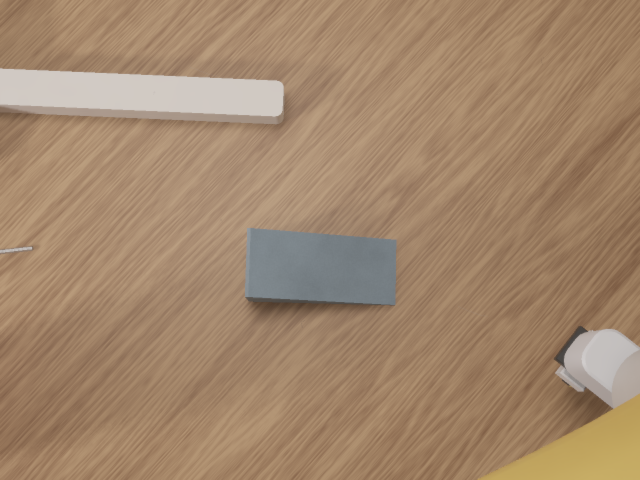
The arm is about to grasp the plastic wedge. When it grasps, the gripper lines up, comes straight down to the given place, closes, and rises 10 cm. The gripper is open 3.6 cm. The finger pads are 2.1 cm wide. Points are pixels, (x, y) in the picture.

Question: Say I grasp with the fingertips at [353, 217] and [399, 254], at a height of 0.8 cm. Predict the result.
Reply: It slips out of the fingers as they lift.
